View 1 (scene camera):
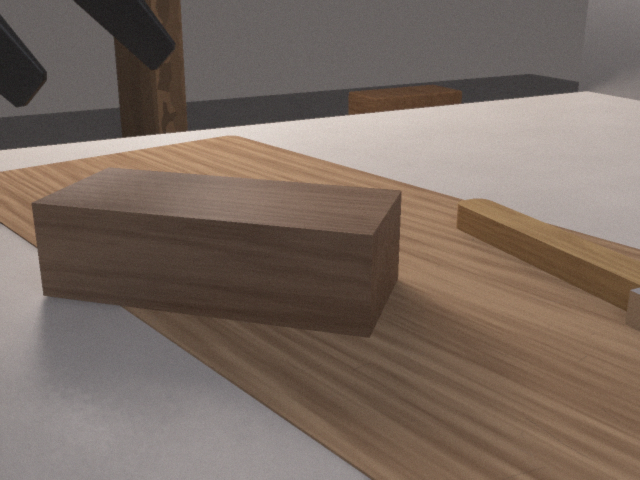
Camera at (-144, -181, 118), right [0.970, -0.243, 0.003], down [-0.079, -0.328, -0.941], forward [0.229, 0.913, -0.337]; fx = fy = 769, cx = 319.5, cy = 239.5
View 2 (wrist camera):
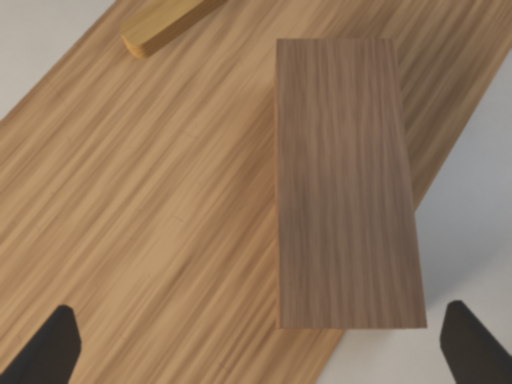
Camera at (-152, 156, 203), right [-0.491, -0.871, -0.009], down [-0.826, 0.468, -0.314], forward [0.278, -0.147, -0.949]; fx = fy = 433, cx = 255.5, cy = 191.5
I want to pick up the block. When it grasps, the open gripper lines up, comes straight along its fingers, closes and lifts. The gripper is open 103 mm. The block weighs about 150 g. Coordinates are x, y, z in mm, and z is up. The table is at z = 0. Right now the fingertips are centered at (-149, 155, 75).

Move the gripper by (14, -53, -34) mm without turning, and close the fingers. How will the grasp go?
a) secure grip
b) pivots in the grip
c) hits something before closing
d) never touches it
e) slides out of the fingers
a
